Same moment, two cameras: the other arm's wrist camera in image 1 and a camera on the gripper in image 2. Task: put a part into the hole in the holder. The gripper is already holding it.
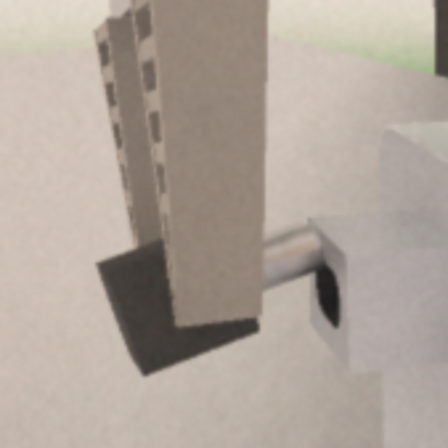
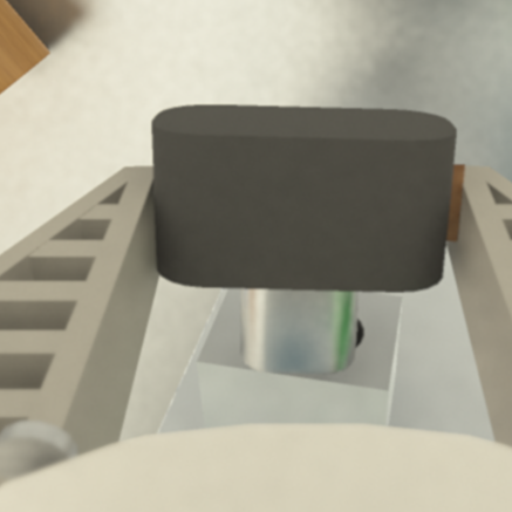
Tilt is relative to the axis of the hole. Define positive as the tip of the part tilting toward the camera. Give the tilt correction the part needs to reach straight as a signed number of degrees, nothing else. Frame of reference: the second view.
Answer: -15.8
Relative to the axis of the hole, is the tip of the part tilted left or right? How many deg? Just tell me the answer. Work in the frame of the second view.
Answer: 2.3° left
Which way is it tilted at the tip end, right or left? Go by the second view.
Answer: left
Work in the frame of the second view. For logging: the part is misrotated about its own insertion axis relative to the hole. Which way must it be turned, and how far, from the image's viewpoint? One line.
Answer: clockwise 11.5 degrees
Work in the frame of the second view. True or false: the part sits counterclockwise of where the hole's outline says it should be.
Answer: True.
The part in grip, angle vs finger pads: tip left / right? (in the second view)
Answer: left
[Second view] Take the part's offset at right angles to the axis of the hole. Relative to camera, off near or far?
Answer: Near
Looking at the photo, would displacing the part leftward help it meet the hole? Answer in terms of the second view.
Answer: No
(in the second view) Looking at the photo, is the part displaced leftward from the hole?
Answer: Yes
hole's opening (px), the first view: (327, 292)
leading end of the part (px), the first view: (313, 244)
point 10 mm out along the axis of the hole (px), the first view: (272, 297)
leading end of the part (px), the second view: (297, 358)
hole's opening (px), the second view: (304, 327)
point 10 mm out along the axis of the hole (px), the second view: (304, 279)
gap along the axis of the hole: 2.2 mm
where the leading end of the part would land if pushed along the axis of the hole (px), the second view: (297, 369)
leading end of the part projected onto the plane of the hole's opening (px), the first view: (325, 243)
